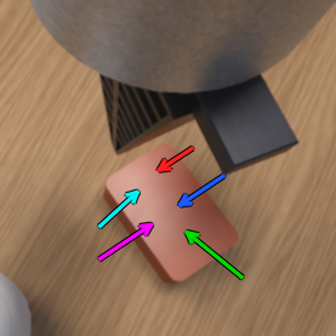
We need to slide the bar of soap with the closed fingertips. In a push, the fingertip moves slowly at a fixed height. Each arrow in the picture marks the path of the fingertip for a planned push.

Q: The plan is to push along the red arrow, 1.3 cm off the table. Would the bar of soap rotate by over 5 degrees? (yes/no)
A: yes
